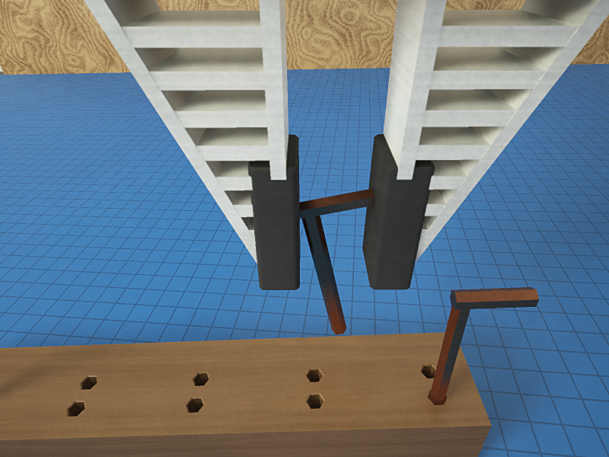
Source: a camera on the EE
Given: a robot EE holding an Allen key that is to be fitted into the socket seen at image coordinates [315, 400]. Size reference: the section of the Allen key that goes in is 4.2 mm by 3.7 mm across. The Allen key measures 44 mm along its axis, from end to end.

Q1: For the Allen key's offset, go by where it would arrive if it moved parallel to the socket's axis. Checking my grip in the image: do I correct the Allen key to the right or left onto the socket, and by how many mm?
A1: Left, 7.1 mm
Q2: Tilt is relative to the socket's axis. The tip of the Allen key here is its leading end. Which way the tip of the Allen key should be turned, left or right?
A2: It should be turned to the left.
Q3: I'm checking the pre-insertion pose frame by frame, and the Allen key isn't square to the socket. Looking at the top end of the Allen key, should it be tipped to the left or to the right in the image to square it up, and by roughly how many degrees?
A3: To the right, about 10°
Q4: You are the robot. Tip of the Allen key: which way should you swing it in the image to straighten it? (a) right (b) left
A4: b
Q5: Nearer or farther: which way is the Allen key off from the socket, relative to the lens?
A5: Farther
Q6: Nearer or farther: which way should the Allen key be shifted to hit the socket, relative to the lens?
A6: Nearer
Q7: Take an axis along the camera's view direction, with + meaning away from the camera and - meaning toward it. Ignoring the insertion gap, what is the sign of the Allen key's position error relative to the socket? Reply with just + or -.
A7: +
